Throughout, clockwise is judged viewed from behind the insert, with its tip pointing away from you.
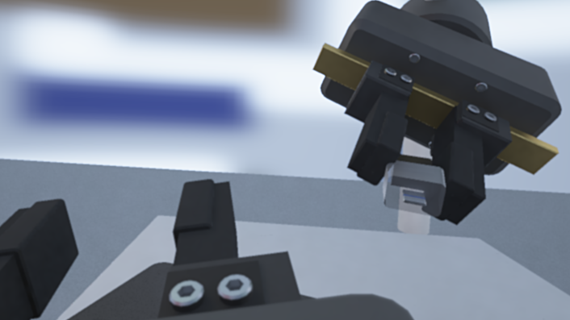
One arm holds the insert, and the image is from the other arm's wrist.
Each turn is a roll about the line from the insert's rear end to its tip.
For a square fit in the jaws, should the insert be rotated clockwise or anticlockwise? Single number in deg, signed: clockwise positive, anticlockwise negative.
-20.8
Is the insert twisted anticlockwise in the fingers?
No
